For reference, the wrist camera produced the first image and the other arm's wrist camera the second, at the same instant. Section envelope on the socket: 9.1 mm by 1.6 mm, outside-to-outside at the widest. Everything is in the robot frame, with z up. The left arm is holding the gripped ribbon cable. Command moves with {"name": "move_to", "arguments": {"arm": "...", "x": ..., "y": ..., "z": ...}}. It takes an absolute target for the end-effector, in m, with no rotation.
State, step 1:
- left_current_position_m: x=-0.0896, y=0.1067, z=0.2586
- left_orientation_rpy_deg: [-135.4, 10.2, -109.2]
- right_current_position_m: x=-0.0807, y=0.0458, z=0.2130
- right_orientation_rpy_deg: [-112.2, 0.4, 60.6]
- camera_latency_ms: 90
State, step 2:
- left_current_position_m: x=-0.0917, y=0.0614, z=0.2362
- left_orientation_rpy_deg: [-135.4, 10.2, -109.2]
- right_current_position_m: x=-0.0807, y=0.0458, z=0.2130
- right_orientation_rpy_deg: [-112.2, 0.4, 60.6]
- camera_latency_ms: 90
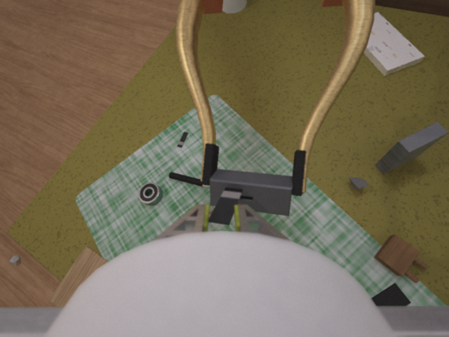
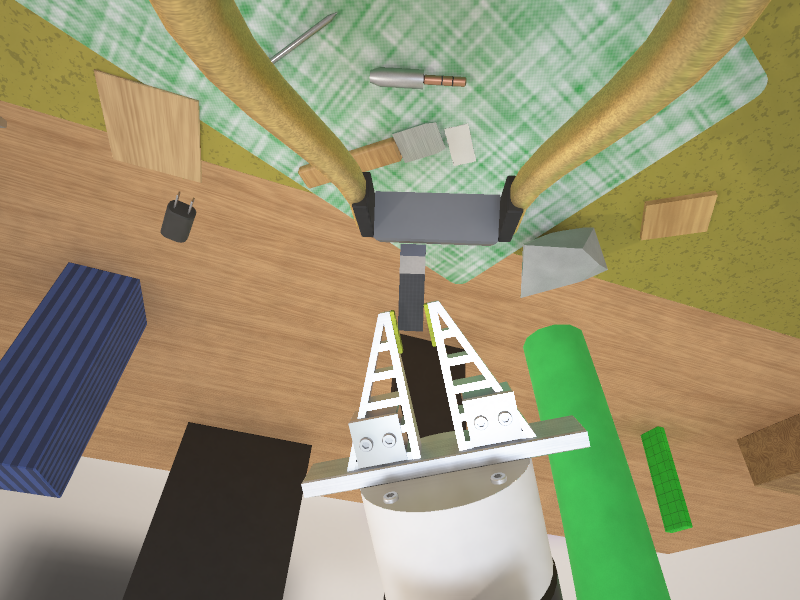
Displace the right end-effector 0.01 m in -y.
{"name": "move_to", "arguments": {"arm": "right", "x": -0.0807, "y": 0.0358, "z": 0.2130}}
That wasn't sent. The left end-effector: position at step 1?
x=-0.0896, y=0.1067, z=0.2586
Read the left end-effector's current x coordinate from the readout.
-0.0917
